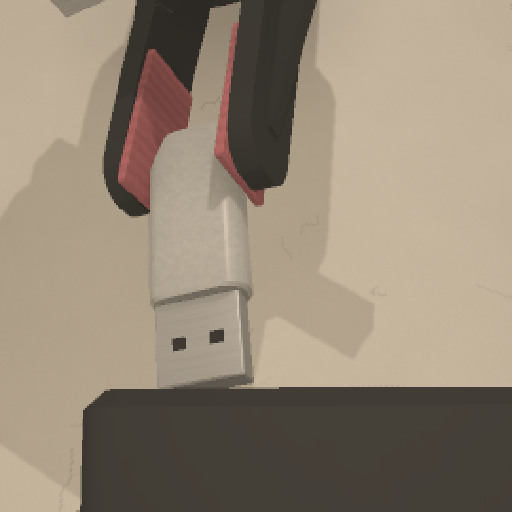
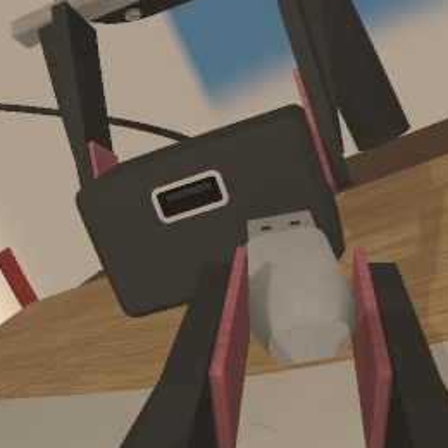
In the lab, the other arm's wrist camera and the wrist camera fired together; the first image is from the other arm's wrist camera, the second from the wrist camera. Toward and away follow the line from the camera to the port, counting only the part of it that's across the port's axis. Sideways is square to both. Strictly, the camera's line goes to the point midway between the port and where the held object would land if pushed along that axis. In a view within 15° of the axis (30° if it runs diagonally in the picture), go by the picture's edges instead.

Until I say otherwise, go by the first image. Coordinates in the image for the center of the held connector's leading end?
(206, 386)
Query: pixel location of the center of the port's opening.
(326, 398)
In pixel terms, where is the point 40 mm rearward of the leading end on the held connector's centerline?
(196, 143)
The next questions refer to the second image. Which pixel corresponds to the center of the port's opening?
(189, 197)
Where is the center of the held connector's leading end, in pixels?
(279, 225)
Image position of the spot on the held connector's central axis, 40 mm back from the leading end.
(308, 338)
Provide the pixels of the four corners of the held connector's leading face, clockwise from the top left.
(246, 220), (309, 209), (312, 231), (250, 242)
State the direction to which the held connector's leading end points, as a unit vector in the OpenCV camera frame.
[-0.15, -0.29, 0.94]
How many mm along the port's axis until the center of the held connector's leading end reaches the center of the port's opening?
3 mm
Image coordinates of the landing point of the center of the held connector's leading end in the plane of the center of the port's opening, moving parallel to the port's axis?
(280, 220)
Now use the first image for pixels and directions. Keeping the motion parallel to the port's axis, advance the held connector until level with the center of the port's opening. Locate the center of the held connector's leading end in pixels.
(205, 412)
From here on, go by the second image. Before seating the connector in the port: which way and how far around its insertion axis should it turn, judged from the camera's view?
counterclockwise 10°
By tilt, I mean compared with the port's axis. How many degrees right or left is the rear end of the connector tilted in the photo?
8° right.
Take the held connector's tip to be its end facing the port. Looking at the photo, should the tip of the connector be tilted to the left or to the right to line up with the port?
To the right.
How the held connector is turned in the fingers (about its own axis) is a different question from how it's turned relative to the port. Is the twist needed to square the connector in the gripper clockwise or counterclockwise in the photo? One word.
clockwise
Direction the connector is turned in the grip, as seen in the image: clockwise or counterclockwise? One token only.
counterclockwise
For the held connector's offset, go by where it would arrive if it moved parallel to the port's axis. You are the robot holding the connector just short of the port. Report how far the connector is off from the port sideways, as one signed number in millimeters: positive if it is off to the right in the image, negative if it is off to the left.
+18 mm
